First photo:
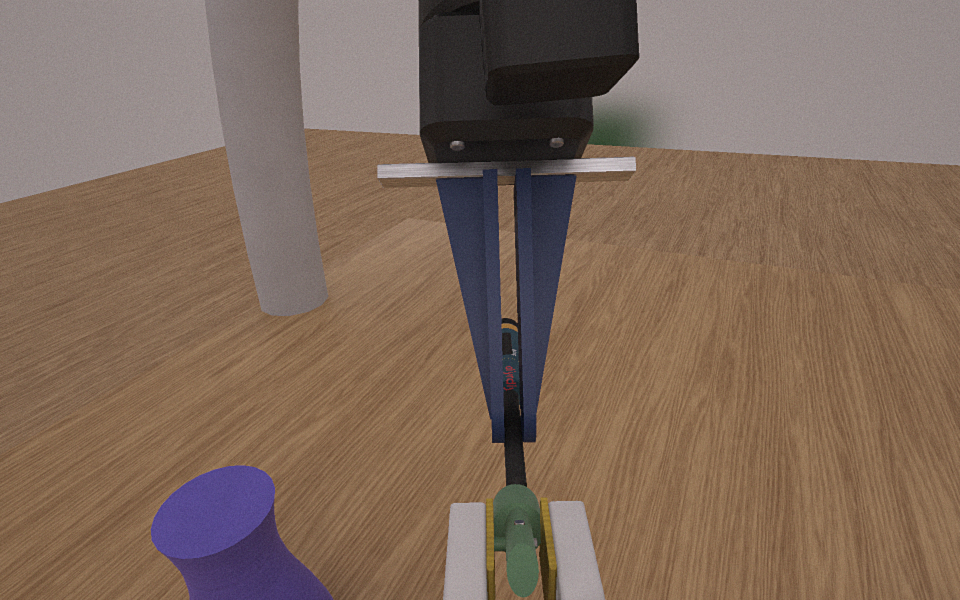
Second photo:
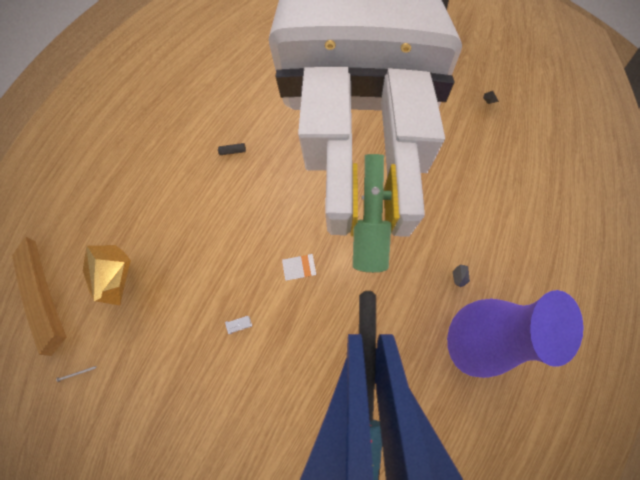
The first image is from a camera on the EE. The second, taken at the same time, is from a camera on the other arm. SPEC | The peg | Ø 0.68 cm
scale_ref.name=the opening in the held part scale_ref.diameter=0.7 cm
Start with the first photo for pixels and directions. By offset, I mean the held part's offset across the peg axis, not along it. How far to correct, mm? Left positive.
-0.7 mm
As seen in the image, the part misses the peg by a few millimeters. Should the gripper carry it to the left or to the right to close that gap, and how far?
To the right, 0.7 mm
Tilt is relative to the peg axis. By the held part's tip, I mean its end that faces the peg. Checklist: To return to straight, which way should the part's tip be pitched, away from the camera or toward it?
The tip should be pitched 29.0° toward the camera.
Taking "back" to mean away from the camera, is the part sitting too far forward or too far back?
too far forward
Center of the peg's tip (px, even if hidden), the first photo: [516, 489]
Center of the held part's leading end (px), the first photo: [515, 507]
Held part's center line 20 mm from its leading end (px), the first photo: [518, 532]
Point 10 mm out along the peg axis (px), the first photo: [518, 514]
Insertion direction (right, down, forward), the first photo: [0.01, -0.43, 0.90]
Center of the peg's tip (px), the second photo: [367, 291]
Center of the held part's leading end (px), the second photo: [370, 267]
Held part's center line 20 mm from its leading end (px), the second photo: [372, 216]
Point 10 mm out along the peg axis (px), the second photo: [367, 266]
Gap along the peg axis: 9.0 mm
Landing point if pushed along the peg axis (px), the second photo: [370, 290]
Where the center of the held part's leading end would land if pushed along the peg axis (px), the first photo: [514, 485]
